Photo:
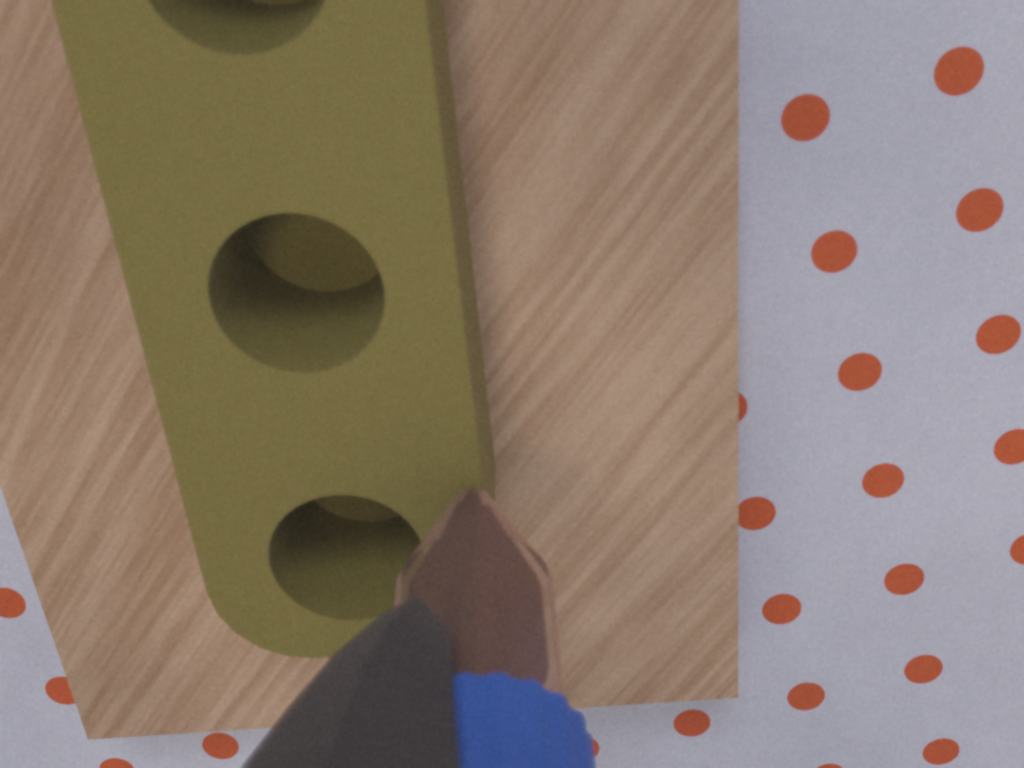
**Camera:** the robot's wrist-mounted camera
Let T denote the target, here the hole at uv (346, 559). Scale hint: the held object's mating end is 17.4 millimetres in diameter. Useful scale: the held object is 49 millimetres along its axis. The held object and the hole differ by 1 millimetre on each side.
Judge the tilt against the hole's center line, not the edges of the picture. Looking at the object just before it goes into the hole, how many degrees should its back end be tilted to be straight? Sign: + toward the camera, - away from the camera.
+4°
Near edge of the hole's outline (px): x=352, y=495
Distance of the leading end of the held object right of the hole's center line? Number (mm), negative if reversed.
14.3
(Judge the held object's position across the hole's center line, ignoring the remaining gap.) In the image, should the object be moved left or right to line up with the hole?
Left
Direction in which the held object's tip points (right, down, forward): [-0.04, -0.56, 0.83]
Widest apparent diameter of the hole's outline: 157 px
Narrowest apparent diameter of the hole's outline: 124 px
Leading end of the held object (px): x=472, y=501
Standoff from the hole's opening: 0.3 mm
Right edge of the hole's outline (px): x=424, y=568
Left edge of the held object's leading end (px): x=454, y=500
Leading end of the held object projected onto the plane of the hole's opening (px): x=472, y=500
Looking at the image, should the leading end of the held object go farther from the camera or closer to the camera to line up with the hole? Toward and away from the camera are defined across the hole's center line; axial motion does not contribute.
Farther
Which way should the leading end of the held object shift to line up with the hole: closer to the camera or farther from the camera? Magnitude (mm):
11.0 mm farther
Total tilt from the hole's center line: 5 degrees
